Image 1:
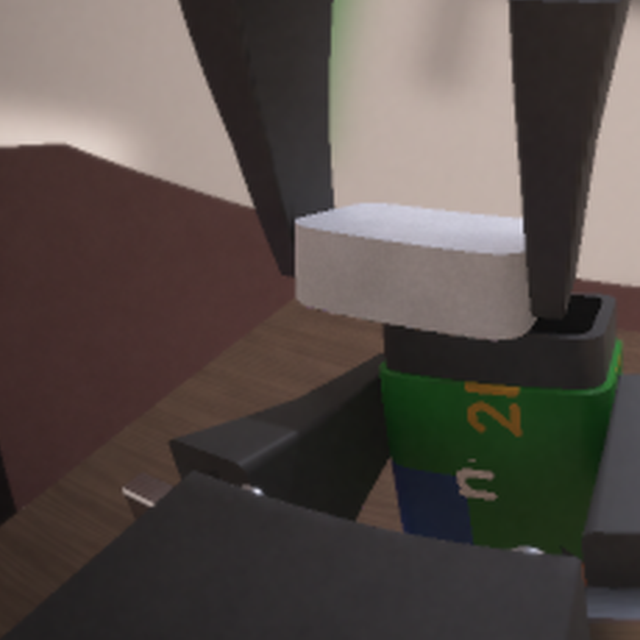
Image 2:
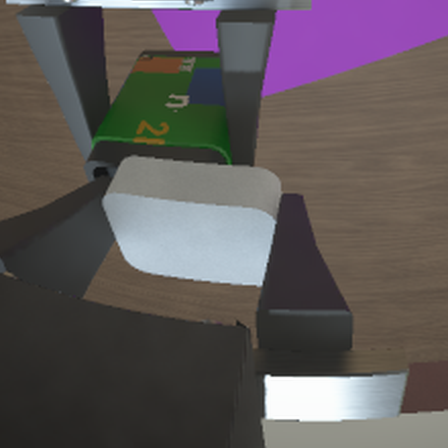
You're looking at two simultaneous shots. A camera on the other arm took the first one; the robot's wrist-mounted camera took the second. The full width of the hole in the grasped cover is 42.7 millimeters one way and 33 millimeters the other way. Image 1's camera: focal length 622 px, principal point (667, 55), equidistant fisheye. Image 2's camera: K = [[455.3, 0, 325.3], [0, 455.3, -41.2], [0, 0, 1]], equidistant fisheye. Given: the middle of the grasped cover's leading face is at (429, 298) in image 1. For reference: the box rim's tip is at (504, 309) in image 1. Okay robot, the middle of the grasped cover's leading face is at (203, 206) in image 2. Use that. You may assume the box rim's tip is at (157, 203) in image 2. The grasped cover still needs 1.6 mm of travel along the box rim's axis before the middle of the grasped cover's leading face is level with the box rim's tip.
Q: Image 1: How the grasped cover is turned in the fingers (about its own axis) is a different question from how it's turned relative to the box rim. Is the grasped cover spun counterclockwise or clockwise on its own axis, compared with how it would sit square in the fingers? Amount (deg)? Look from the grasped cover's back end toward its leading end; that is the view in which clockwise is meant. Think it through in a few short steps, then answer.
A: Across its leading end, its midline runs from (330, 281) to (541, 313)
Square in the fingers, that would run from (330, 281) to (541, 313)
So it's rolled about 0°
=> 0 degrees
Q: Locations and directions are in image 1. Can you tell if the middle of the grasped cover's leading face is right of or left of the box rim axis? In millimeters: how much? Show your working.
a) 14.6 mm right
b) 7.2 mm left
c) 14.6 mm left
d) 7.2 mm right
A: Leading end at (429, 298), box rim at (504, 309)
Gap along the axis ≈ 1.6 mm
Pushed straight on, it lands at (429, 306)
Its miss has a component of 74.9 px left
Scale that way ≈ 5.12 px/mm
Offset = 74.9 / 5.12 = 14.6 mm
=> c
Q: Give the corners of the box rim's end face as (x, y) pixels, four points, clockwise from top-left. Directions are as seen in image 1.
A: (372, 320), (434, 283), (617, 294), (602, 340)
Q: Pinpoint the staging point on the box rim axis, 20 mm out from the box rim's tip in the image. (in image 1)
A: (502, 208)
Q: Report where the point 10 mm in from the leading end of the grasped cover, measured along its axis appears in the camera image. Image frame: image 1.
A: (428, 249)
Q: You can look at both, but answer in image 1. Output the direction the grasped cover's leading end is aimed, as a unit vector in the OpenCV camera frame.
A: [-0.05, 0.99, -0.10]
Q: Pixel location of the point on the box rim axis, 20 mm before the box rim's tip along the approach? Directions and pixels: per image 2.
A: (142, 256)
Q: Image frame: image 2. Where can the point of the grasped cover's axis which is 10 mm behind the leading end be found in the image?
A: (196, 232)
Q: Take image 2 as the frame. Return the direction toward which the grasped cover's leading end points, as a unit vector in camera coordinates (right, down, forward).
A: [-0.01, -0.29, 0.96]
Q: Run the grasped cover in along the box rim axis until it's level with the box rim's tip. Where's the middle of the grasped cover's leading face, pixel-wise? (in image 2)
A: (204, 202)
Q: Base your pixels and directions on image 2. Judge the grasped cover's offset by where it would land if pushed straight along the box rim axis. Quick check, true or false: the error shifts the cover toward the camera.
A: True
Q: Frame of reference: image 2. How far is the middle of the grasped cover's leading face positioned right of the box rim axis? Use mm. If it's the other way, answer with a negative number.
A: 13.1
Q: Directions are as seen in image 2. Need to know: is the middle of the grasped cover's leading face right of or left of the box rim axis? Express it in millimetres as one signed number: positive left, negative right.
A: -13.1
